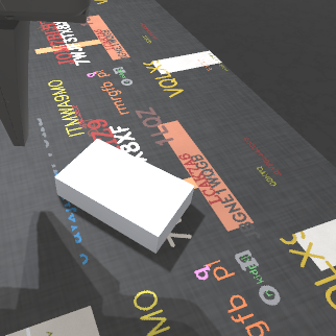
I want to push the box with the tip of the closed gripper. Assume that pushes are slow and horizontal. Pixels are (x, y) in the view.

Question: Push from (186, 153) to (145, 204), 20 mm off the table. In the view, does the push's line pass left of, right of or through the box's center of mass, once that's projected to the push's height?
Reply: Right of it

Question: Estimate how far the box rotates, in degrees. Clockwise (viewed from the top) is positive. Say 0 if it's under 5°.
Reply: 35
